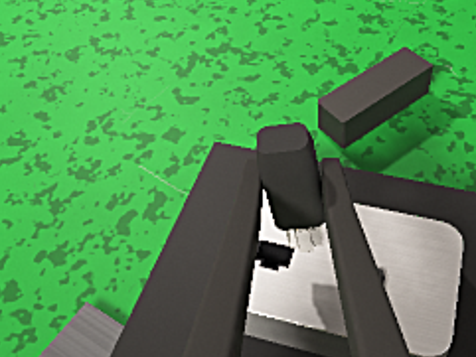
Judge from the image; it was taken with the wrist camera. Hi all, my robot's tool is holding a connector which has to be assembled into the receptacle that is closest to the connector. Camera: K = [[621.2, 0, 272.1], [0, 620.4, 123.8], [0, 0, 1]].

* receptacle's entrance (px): (273, 253)
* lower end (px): (306, 239)
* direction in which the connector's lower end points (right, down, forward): [0.18, 0.70, 0.70]
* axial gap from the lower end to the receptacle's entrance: 1.16 cm
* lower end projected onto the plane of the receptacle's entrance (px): (307, 256)
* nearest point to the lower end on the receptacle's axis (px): (271, 236)

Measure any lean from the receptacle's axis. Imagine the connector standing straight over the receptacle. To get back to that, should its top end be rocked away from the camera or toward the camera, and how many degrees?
Toward the camera, 2 degrees.

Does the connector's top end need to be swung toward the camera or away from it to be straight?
The top end needs to be swung toward the camera.

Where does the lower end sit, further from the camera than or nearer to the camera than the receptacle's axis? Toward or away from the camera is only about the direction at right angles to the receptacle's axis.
nearer

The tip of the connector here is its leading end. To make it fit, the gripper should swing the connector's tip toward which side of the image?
Left

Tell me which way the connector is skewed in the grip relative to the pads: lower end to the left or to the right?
right

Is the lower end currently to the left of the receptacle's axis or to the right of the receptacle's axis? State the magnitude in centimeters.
right, 1.22 cm

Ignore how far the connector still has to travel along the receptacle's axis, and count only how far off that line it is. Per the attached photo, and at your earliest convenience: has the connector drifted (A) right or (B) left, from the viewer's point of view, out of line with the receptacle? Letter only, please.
A

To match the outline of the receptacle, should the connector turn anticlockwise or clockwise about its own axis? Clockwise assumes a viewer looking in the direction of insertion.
clockwise

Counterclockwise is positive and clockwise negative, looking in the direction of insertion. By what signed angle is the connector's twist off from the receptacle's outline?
+17°
